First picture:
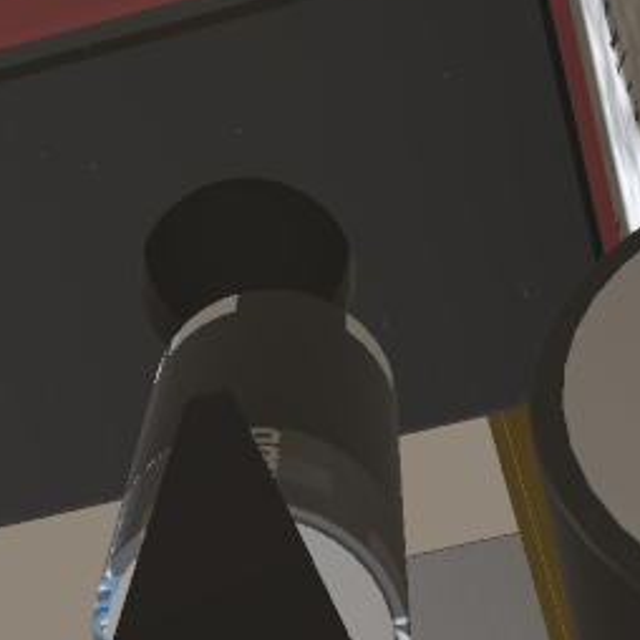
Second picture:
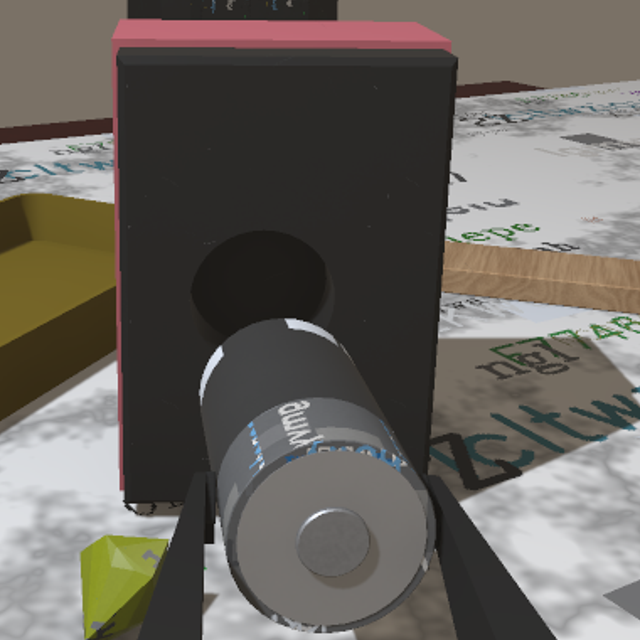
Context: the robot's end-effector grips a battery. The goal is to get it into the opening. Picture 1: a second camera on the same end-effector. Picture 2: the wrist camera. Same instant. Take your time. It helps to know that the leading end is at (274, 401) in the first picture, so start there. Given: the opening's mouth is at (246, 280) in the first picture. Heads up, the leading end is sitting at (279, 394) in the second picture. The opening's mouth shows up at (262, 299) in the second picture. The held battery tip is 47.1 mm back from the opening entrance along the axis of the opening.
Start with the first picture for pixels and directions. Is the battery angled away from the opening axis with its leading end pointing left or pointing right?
right
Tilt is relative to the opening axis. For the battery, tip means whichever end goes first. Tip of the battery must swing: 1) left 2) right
1
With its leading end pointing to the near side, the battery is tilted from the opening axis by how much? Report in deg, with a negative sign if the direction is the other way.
-2
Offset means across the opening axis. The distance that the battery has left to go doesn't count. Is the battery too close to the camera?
Yes.
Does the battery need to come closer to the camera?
No.
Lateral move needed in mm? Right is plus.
-3.5 mm
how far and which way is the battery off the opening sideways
3.5 mm right
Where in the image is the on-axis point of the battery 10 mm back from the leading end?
(271, 432)
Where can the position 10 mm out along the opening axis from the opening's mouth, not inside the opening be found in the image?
(247, 304)
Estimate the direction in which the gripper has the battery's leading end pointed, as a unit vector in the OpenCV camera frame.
[0.13, -0.30, 0.95]
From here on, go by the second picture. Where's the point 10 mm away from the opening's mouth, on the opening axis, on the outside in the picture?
(265, 314)
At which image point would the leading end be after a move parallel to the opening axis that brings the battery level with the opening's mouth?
(262, 313)
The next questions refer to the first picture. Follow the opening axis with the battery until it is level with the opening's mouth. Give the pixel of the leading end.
(268, 275)
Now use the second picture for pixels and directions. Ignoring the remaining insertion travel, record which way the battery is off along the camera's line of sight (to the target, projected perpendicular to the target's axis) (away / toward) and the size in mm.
Away, 3.5 mm
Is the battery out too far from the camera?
Yes
